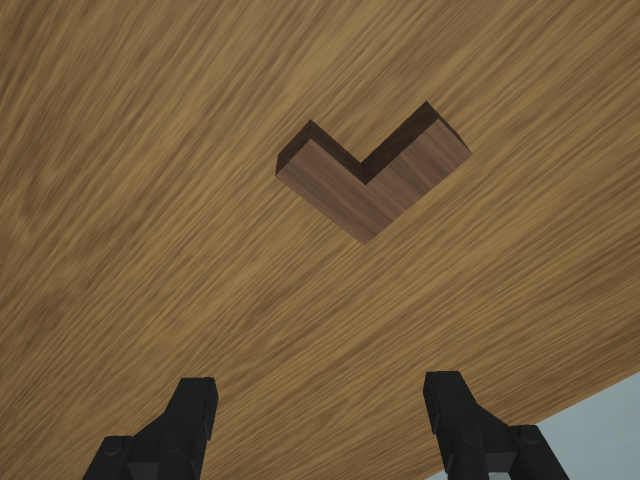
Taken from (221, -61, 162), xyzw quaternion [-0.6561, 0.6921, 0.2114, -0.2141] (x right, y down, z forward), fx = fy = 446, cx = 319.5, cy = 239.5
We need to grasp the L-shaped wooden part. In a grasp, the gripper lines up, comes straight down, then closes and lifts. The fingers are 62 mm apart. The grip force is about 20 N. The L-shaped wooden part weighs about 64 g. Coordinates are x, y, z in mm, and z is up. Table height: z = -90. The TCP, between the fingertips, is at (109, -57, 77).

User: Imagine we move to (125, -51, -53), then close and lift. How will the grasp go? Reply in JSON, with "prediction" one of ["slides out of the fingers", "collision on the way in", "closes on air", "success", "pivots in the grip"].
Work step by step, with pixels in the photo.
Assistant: Open fingertips: (241, 155) and (361, 152)
Their height above the table: 37 mm
Way in: clear.
Between the pads: nothing. They close 8 mm short of it.
Answer: {"prediction": "closes on air"}

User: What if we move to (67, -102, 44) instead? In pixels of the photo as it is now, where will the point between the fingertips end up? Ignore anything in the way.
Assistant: (432, 375)

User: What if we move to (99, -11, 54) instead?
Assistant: (190, 353)

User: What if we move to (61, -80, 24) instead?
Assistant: (373, 350)

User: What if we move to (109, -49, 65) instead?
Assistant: (294, 353)
